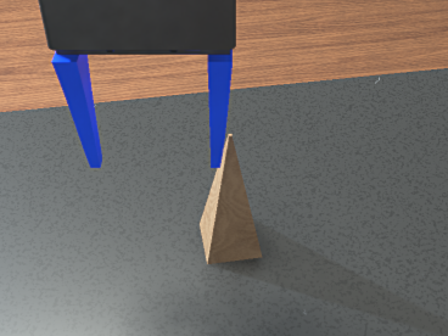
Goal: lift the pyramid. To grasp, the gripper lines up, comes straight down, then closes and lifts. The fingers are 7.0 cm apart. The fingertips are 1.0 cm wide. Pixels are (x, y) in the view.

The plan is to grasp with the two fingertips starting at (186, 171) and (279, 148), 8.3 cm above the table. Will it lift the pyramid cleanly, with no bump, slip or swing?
Yes
